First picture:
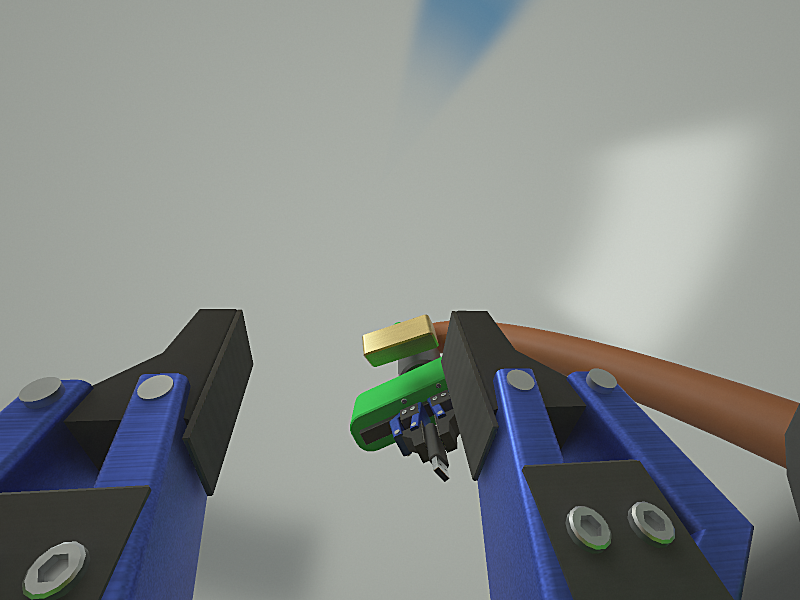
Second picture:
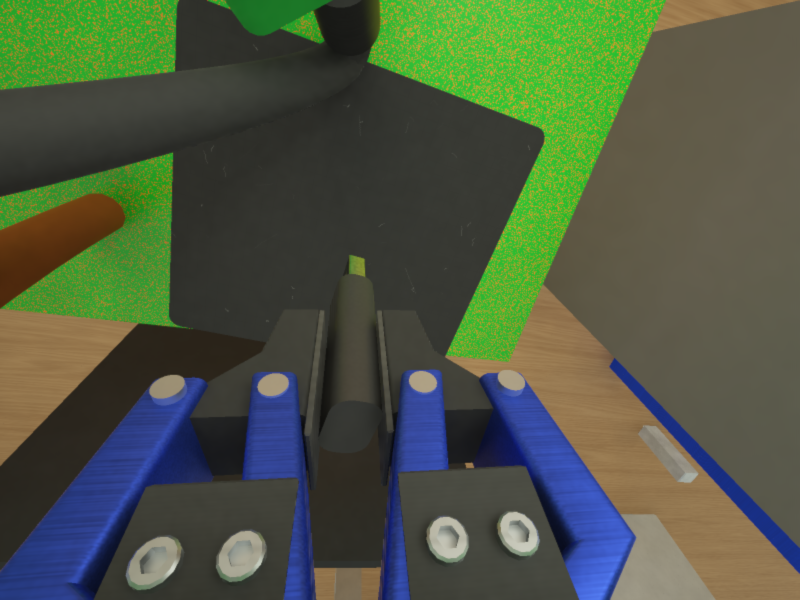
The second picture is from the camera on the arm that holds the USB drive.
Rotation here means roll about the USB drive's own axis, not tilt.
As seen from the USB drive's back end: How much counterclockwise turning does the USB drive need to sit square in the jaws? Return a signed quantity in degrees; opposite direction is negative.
15
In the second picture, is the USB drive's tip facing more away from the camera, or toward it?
Away
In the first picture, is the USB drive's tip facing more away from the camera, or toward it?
Toward
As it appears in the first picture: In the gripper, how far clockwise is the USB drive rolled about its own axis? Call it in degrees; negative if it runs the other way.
-15
